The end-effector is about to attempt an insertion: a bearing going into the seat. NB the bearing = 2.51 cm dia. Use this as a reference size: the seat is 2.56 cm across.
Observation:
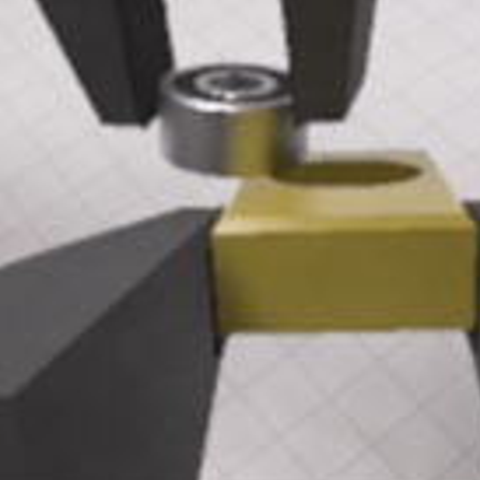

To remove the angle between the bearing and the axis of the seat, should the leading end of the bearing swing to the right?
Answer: Yes
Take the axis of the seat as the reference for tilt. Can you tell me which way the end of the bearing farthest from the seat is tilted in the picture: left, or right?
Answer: Right
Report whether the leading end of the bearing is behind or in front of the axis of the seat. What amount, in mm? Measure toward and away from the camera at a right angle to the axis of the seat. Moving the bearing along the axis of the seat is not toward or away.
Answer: Hard to tell from this view: probably between 4.0 mm in front and 9.0 mm behind. I'd look again from closer, or from another side.
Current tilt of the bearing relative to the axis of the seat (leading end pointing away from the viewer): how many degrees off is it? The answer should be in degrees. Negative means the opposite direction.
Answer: 12.8
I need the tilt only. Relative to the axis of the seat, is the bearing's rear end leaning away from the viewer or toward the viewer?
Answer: Toward
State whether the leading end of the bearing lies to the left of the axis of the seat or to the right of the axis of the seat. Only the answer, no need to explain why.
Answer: Left
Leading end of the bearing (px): [233, 148]
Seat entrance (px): [345, 172]
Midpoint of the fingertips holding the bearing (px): [234, 109]
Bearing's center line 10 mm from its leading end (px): [235, 93]
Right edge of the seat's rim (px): [422, 169]
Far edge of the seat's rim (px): [340, 159]
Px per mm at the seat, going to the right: 6.1
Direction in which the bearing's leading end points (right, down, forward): [-0.07, 0.86, 0.50]
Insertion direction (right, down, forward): [0.03, 0.95, 0.30]
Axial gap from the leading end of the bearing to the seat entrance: 3.8 mm
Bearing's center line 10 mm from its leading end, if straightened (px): [231, 90]
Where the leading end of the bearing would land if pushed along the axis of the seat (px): [234, 170]
